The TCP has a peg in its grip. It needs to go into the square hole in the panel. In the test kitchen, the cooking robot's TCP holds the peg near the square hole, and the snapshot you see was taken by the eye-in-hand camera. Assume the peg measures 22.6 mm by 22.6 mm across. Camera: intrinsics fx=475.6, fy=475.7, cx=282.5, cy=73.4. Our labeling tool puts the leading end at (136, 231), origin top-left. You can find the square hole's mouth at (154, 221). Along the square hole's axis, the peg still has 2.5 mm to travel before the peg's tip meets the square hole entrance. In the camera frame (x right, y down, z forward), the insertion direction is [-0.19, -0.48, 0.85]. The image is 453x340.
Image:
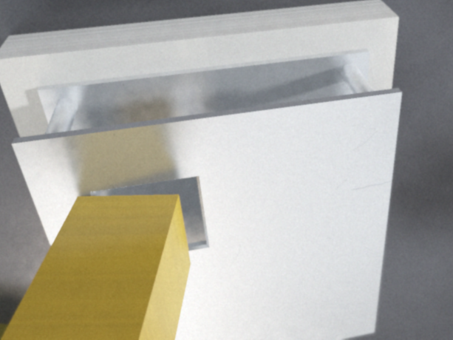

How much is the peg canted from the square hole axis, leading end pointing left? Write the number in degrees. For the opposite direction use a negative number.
-11
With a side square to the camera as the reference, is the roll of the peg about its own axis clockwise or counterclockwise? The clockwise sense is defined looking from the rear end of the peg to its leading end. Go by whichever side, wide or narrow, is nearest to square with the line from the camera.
Counterclockwise
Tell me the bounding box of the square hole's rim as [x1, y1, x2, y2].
[93, 178, 207, 262]
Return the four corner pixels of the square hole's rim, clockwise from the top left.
(93, 193), (196, 178), (207, 246), (114, 262)
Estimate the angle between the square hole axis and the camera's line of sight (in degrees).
45 degrees
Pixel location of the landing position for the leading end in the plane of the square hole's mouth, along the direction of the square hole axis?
(137, 223)
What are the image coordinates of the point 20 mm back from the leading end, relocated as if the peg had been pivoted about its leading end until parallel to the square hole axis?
(130, 309)
